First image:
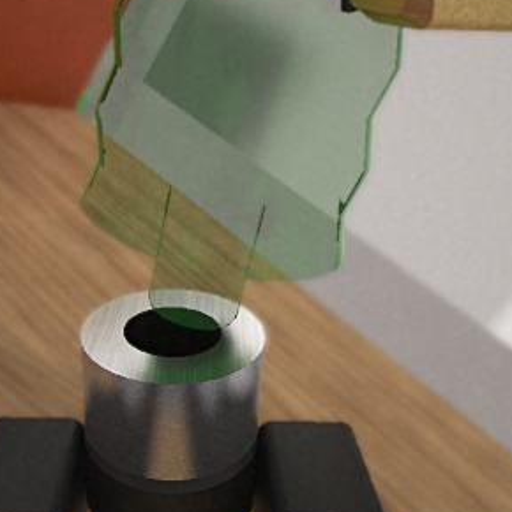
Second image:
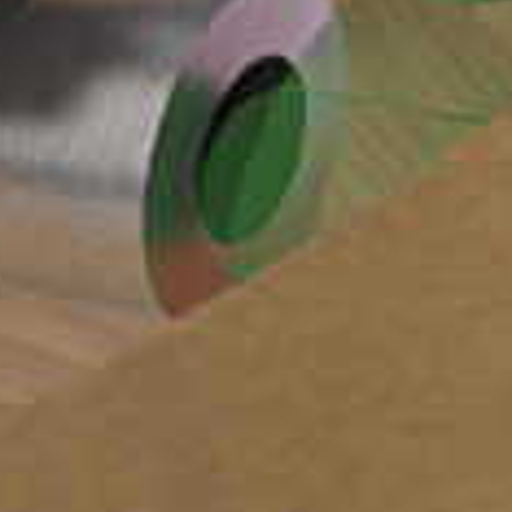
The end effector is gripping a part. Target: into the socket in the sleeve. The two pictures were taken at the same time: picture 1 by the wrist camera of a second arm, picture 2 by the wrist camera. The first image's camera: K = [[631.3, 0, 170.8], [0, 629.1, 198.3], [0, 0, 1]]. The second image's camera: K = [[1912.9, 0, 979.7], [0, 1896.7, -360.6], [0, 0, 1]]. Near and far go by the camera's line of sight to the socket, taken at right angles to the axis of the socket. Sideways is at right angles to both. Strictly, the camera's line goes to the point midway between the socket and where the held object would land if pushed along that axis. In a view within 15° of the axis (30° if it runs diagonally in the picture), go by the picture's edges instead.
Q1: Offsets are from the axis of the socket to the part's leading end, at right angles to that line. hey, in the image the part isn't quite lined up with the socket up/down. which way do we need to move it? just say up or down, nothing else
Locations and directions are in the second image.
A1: up

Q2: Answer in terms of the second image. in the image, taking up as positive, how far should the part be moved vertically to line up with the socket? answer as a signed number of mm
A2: +1.5 mm

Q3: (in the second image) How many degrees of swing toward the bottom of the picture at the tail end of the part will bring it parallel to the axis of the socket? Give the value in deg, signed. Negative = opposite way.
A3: -1

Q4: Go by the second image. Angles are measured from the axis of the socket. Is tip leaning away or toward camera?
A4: away

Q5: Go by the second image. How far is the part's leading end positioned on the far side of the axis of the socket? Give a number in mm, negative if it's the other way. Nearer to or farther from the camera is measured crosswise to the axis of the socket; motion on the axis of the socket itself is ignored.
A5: -2.1
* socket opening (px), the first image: (172, 330)
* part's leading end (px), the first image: (192, 306)
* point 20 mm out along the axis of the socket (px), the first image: (175, 160)
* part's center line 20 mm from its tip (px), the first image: (230, 139)
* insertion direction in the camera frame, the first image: [-0.01, 0.95, 0.32]
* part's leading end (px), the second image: (263, 177)
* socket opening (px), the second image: (253, 148)
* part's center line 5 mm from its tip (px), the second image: (333, 191)
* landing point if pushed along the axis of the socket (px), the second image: (227, 171)
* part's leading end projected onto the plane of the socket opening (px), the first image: (191, 324)

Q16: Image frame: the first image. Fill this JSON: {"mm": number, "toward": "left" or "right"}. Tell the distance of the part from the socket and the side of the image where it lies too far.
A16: {"mm": 2.2, "toward": "right"}
